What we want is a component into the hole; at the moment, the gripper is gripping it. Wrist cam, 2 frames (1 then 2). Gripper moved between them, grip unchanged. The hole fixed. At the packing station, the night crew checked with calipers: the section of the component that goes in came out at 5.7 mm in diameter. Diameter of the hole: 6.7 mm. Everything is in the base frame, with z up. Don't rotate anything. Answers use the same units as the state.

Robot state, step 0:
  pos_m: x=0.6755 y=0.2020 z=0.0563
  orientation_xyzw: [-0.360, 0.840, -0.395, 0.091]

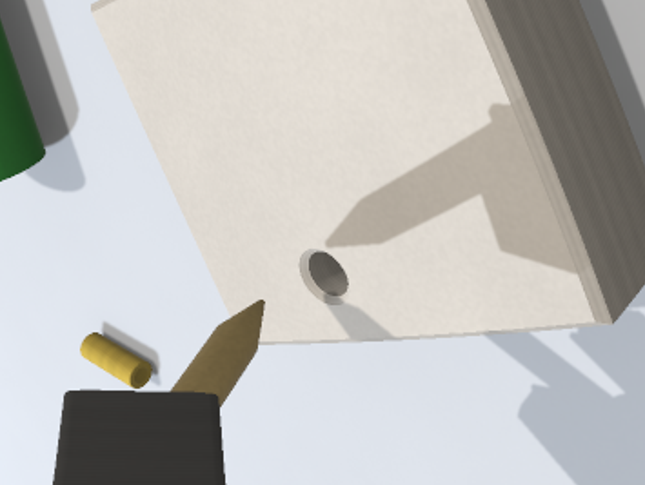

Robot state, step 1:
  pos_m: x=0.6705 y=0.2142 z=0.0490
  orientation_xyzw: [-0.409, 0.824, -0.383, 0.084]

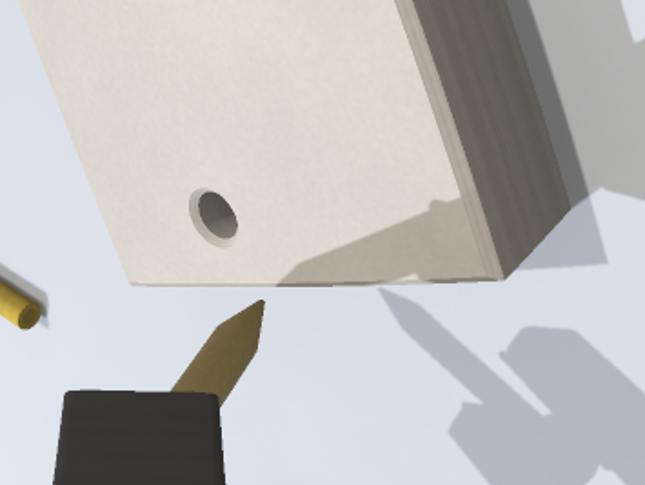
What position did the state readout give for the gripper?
x=0.6705 y=0.2142 z=0.0490
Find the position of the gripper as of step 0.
x=0.6755 y=0.2020 z=0.0563
